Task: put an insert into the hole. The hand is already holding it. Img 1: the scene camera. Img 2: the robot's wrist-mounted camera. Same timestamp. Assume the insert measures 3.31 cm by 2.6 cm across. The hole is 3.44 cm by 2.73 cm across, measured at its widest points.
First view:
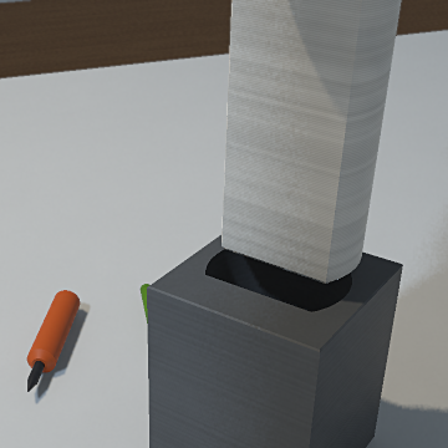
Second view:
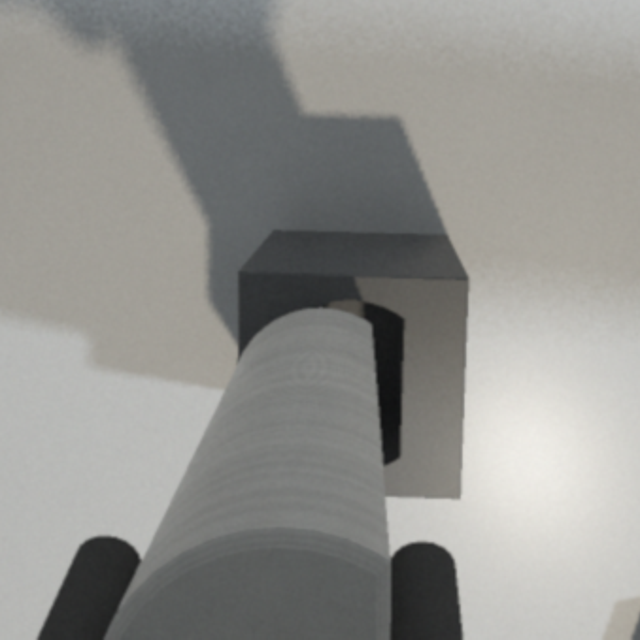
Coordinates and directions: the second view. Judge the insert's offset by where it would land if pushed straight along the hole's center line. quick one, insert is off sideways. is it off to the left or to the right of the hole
to the left

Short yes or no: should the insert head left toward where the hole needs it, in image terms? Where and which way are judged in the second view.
No

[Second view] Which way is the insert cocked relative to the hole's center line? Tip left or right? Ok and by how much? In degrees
Left, 2 deg

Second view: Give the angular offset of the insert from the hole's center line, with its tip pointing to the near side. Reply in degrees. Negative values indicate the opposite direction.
-2

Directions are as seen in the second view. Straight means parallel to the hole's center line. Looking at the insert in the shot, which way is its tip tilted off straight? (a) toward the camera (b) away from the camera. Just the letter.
b

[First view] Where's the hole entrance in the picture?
(278, 274)

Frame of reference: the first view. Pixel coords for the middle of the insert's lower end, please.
(290, 250)

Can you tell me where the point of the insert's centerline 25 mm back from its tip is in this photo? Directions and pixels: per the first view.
(300, 153)

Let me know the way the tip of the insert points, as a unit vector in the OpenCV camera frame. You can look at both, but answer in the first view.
[-0.01, 0.82, 0.57]

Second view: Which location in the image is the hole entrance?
(350, 387)

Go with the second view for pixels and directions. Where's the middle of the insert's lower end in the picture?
(320, 392)

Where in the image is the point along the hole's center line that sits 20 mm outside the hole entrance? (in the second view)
(346, 425)

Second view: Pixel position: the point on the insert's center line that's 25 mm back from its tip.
(314, 440)

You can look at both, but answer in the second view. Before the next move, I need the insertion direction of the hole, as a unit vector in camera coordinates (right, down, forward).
[0.03, -0.10, 0.99]

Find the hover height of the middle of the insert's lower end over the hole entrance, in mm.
3.9 mm

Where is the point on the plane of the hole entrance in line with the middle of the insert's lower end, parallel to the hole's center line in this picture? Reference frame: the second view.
(322, 386)

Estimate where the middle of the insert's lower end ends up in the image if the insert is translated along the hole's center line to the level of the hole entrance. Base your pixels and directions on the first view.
(289, 264)
